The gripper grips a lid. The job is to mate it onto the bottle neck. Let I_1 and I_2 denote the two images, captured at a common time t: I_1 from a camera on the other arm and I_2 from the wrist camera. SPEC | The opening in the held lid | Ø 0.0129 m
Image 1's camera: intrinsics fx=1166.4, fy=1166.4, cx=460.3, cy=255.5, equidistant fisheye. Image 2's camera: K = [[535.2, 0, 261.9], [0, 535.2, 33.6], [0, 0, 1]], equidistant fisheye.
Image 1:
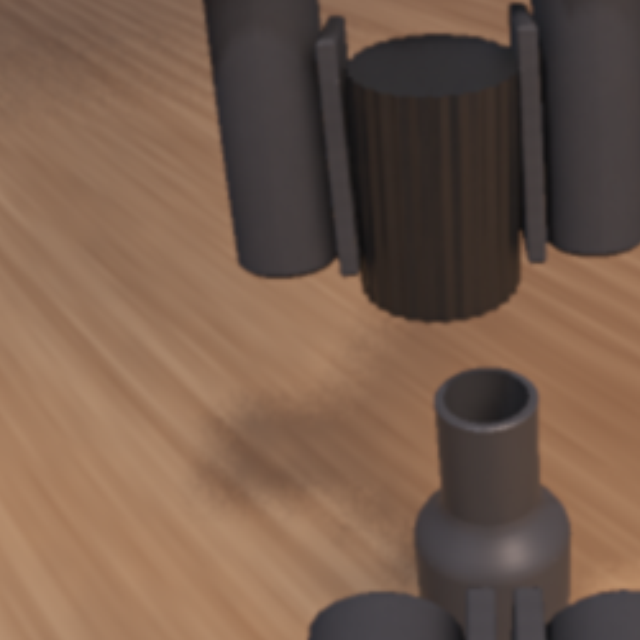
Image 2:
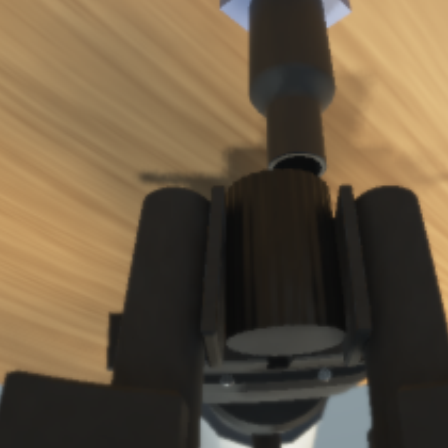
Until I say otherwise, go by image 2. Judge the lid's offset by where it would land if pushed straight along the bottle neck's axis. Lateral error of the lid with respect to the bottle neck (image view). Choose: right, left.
Left

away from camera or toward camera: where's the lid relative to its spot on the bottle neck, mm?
toward camera, 8 mm

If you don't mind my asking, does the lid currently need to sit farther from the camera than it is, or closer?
farther
